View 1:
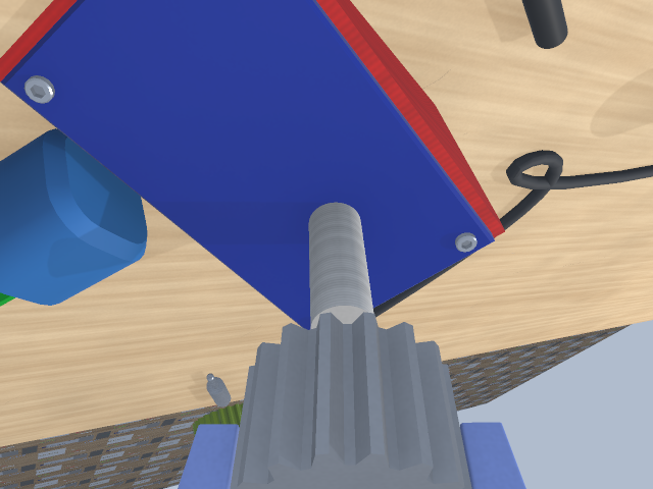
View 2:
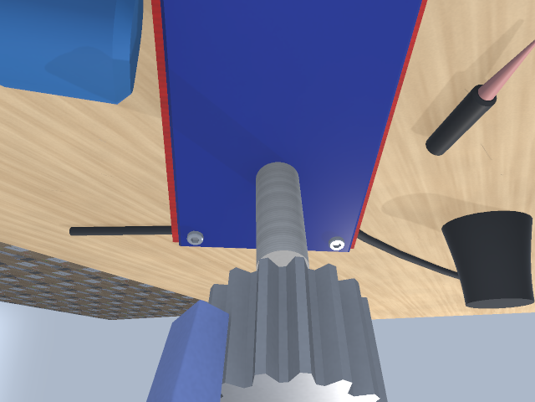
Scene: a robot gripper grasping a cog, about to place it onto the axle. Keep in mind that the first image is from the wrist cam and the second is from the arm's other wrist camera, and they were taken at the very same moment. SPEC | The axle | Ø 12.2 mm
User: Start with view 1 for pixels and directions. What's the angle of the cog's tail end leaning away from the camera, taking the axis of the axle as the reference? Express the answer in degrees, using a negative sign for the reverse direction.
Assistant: 0
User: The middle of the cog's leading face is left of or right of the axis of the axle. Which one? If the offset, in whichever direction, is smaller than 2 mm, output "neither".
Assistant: neither
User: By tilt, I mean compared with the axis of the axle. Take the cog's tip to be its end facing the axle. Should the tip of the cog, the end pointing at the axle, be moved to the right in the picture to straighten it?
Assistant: No
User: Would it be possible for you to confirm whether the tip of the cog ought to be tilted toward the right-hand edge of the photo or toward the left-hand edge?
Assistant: It ought to be tilted toward the left-hand edge.
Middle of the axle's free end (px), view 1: (343, 328)
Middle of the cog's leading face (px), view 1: (348, 380)
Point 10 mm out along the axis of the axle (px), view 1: (346, 371)
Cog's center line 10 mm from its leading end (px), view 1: (349, 433)
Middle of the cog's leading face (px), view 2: (286, 313)
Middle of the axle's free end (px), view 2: (282, 268)
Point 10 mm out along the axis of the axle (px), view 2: (285, 304)
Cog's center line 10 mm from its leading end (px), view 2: (286, 356)
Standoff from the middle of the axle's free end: 12.0 mm
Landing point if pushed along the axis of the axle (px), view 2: (283, 268)
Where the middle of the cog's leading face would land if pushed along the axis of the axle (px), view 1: (343, 328)
